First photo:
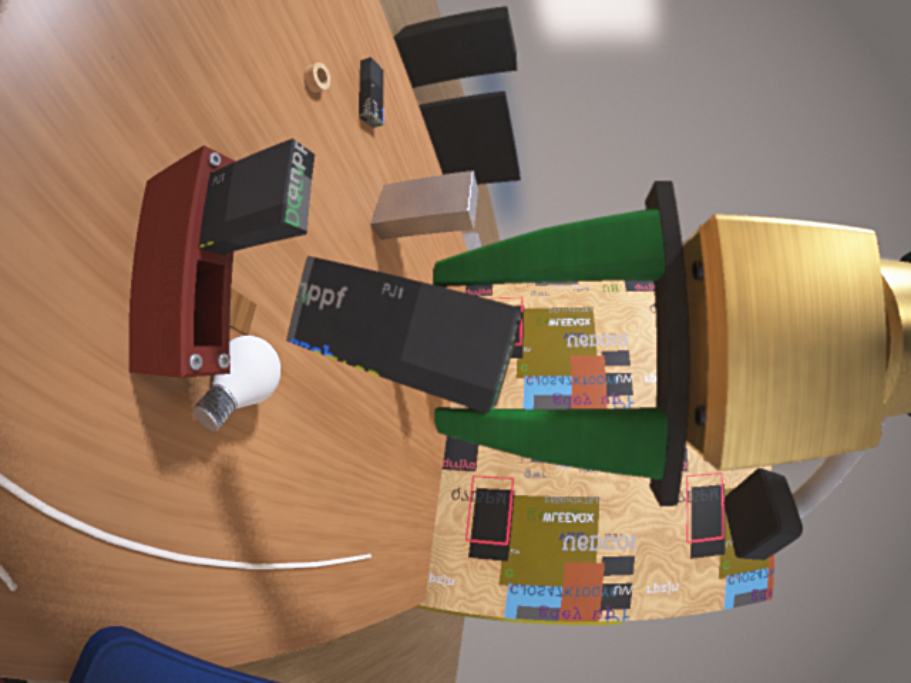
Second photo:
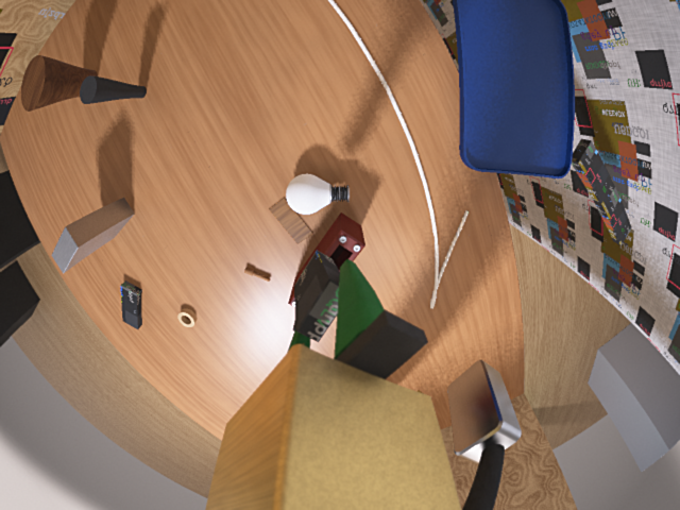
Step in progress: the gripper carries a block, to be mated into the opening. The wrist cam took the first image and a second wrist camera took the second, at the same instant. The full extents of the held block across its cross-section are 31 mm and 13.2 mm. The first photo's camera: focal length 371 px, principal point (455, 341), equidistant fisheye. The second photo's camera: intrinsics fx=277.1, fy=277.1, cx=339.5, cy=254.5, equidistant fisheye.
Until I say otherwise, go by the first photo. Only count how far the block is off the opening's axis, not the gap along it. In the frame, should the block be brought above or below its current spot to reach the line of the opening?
Above
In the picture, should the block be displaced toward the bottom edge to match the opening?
No
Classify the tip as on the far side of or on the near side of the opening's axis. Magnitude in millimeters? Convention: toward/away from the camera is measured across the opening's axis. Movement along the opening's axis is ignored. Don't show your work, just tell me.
Far side, 18.8 mm
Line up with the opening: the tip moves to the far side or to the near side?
Near side
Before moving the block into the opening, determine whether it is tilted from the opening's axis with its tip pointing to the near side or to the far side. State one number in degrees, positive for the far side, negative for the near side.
+3
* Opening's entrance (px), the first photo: (208, 304)
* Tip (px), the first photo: (305, 299)
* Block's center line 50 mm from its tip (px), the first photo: (428, 336)
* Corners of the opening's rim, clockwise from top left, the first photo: (197, 259), (224, 265), (221, 346), (193, 346)
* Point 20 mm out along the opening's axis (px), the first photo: (241, 299)
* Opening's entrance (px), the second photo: (335, 262)
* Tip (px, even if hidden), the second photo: (312, 272)
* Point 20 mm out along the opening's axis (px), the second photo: (335, 274)
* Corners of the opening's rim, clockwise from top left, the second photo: (339, 244), (353, 253), (332, 280), (318, 272)
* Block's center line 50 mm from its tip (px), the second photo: (318, 294)
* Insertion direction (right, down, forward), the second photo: [0.00, -0.43, 0.90]
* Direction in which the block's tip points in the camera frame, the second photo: [-0.16, -0.20, 0.97]
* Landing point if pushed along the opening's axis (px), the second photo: (316, 252)
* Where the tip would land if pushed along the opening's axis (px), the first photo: (243, 306)
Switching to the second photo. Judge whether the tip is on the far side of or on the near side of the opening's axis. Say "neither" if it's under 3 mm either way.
Near side
